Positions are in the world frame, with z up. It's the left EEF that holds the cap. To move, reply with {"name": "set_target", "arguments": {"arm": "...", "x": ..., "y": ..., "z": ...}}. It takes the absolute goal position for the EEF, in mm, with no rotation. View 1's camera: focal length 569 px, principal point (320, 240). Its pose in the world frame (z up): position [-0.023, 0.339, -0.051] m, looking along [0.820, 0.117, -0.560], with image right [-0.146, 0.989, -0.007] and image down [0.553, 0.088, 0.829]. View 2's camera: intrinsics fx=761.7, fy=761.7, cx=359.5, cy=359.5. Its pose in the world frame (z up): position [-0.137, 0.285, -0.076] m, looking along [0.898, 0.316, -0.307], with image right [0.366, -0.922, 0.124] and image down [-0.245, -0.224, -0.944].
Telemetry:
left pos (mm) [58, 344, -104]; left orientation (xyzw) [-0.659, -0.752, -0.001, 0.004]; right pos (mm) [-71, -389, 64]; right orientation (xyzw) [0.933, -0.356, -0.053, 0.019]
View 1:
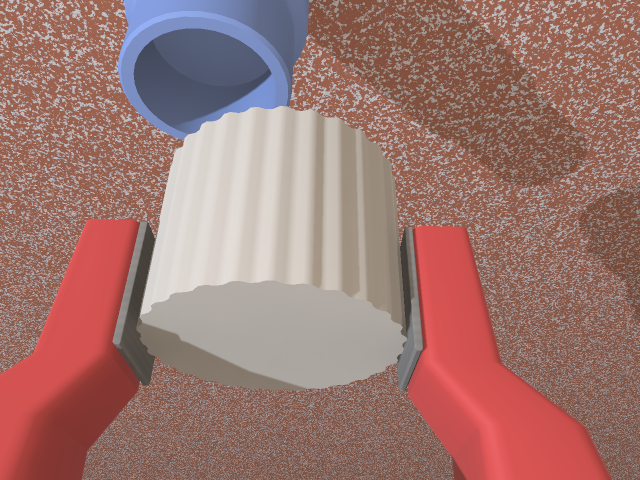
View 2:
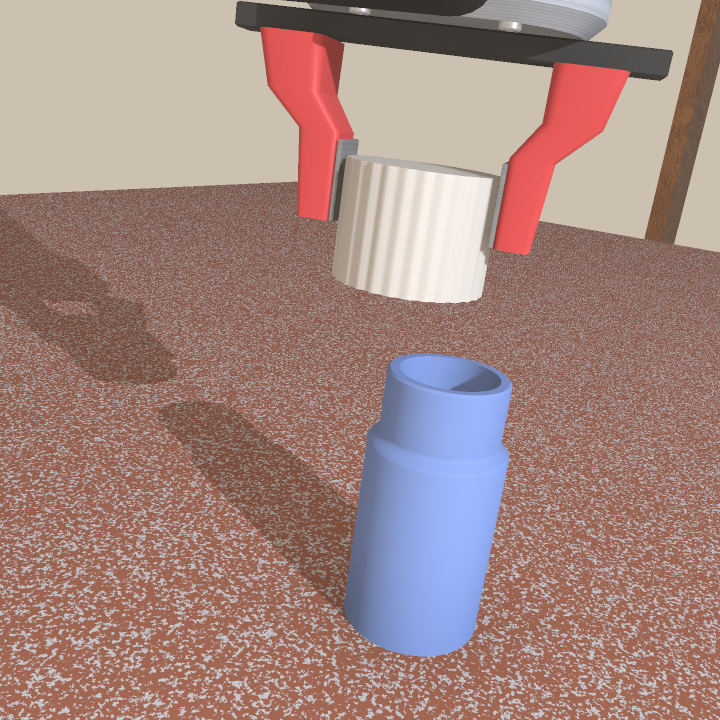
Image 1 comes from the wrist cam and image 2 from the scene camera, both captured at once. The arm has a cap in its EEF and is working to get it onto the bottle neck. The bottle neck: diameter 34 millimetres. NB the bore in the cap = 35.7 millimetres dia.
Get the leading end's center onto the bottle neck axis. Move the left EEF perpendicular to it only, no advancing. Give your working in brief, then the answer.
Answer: Now at [58, 344, -104]
Move by [-3, -17, 0]
x: 58 - 3 = 55
y: 344 - 17 = 327
z: -104 + 0 = -104
Final answer: {"name": "set_target", "arguments": {"arm": "left", "x": 55, "y": 327, "z": -104}}

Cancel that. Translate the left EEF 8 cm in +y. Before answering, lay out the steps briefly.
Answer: Now at [58, 344, -104]
Move by [0, 80, 0]
x: 58 + 0 = 58
y: 344 + 80 = 424
z: -104 + 0 = -104
Final answer: {"name": "set_target", "arguments": {"arm": "left", "x": 58, "y": 424, "z": -104}}
